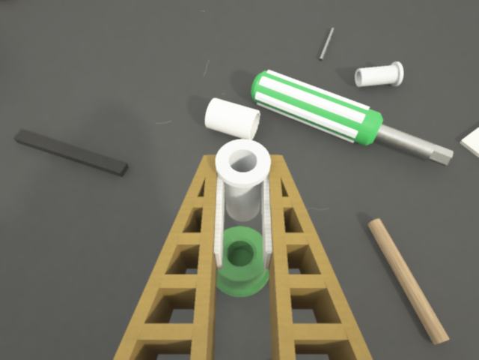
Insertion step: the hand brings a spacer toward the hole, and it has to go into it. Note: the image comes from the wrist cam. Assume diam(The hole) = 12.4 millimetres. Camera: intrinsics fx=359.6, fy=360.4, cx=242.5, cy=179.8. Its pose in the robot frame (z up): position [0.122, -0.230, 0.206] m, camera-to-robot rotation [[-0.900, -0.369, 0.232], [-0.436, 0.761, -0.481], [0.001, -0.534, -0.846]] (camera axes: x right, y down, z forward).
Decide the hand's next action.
Move the spacer 1.3 mm to the left and 0.7 mm away from the viewer. Then push it straight in.
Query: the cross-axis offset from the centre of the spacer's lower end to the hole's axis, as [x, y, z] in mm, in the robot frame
[1.5, 0.0, 0.0]
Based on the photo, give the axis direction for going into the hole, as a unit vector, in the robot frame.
[0.00, 0.00, -1.00]
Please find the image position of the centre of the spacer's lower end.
[242, 206]
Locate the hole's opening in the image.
[240, 252]
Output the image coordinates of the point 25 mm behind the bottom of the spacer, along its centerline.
[242, 163]
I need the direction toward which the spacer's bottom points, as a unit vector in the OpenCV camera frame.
[0.00, 0.54, 0.84]
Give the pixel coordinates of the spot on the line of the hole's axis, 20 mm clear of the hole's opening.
[239, 234]
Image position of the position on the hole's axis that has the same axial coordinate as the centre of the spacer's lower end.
[239, 204]
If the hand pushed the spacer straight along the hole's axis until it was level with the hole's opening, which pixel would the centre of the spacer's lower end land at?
[242, 253]
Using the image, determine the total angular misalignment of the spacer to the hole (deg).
1°
